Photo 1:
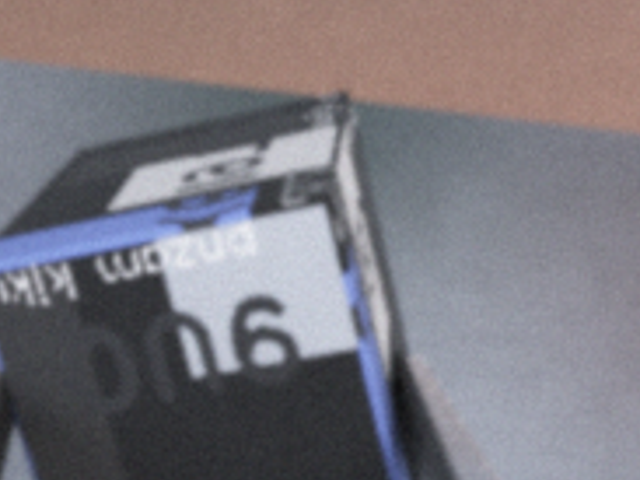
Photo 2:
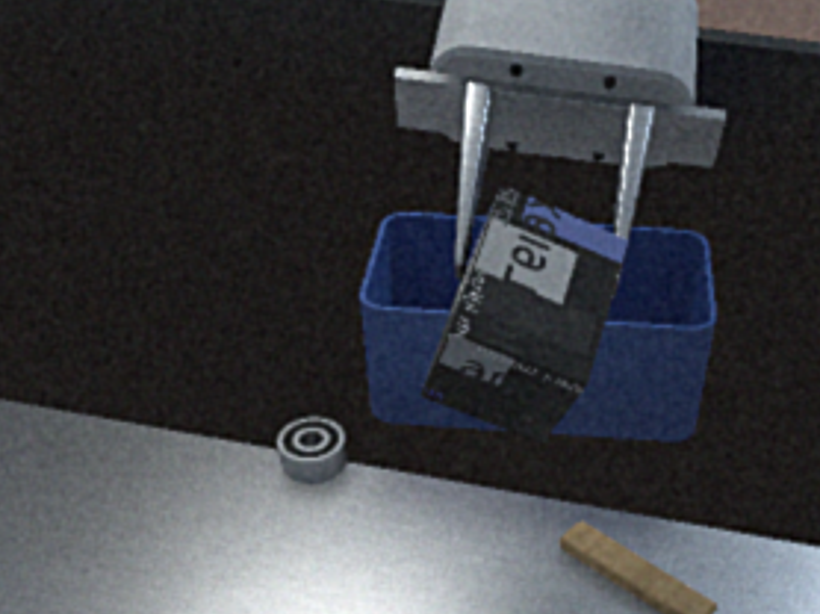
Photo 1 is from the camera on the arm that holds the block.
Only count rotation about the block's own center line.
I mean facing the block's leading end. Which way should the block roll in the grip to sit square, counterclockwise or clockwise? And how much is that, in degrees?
Counterclockwise, 15°
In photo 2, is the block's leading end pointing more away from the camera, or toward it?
Toward
